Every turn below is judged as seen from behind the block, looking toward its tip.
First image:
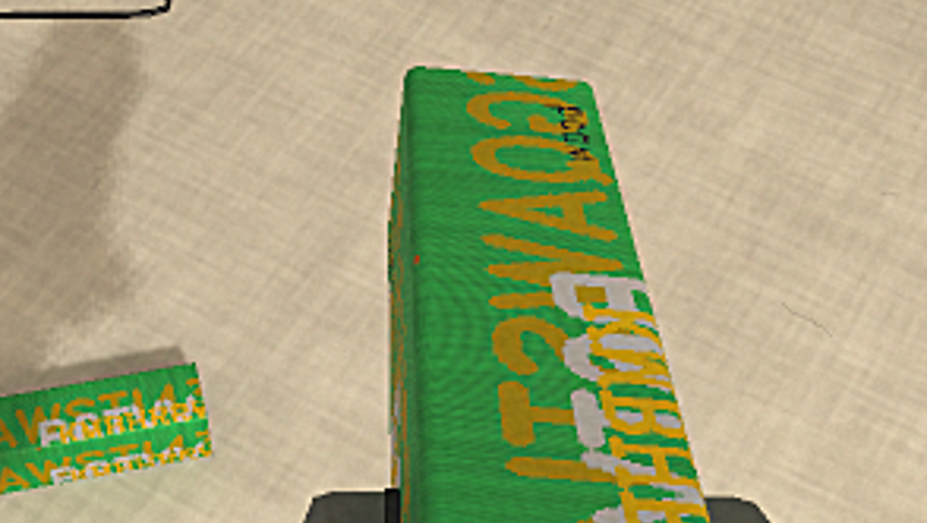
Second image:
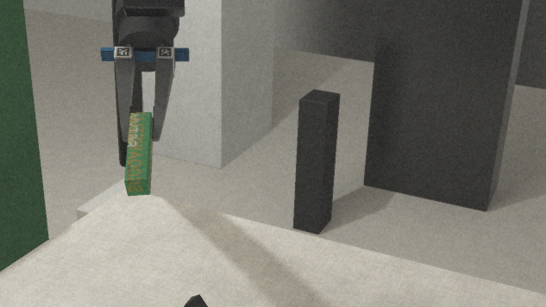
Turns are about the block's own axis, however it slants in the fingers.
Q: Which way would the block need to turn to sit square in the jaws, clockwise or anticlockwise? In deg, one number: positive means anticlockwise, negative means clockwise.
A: +5
